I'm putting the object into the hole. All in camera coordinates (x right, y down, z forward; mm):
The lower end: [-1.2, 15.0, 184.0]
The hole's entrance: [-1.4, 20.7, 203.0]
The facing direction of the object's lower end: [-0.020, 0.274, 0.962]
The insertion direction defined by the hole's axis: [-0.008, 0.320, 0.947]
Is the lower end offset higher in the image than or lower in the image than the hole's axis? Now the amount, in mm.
0.7 mm lower
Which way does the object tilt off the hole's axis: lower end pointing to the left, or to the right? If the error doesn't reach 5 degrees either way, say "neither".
neither
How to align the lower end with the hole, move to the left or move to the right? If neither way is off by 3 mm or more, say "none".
none
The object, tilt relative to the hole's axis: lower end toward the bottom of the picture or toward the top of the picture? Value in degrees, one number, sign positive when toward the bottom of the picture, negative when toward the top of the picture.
-3
